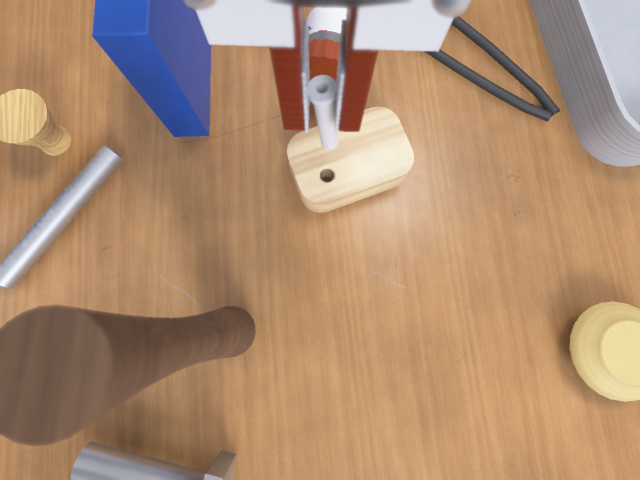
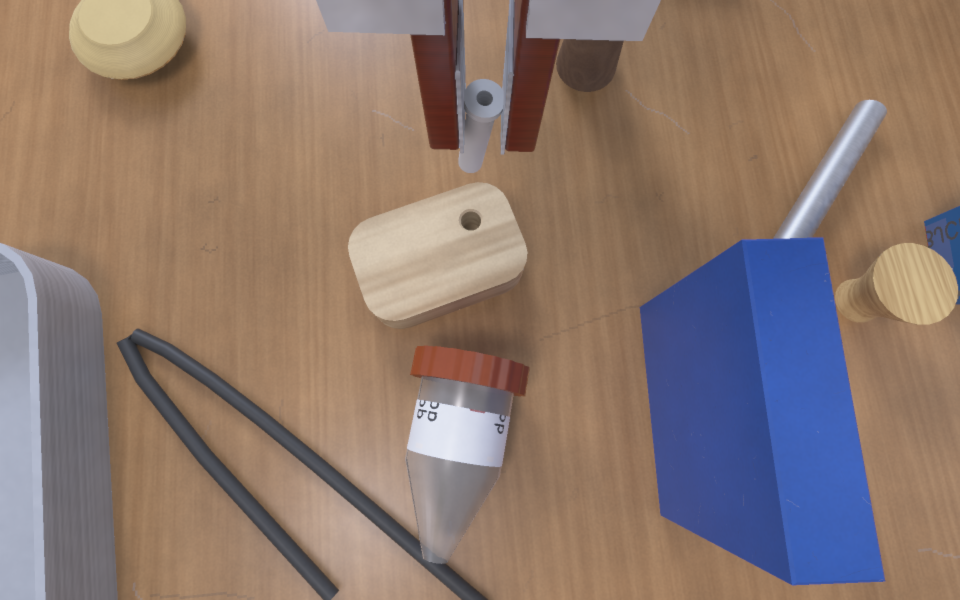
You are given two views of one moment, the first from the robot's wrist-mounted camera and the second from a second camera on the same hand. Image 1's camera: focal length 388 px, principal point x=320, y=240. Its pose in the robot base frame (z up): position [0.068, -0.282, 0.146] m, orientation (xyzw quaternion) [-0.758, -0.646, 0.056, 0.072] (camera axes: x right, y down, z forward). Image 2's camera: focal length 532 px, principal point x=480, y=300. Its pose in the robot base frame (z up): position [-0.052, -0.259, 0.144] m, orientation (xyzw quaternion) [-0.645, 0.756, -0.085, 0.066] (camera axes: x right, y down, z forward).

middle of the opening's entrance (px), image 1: x=327, y=174
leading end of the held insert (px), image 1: x=329, y=142
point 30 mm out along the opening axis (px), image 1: x=329, y=146
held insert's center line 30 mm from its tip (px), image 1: x=322, y=89
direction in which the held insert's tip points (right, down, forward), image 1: [0.09, 0.24, 0.97]
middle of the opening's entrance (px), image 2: x=470, y=220
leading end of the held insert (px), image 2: x=470, y=161
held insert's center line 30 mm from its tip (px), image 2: x=484, y=99
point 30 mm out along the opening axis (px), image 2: x=470, y=180
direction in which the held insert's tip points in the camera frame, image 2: [-0.11, 0.16, 0.98]
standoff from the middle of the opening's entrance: 37 mm
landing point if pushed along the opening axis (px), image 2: x=471, y=215
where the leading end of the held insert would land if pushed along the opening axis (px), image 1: x=326, y=178
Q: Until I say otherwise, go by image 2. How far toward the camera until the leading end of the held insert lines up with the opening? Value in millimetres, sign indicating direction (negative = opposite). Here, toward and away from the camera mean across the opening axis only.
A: 2
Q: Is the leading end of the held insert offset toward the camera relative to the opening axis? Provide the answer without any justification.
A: no
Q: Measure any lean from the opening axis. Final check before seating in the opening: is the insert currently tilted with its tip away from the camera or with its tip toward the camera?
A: It is tilted with its tip 3.4° away from the camera.
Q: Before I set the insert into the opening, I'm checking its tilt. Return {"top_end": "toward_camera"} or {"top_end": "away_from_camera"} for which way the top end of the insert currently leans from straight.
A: {"top_end": "toward_camera"}
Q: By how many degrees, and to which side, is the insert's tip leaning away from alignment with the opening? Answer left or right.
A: 5.8 degrees, left
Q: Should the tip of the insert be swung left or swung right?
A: It should be swung right.
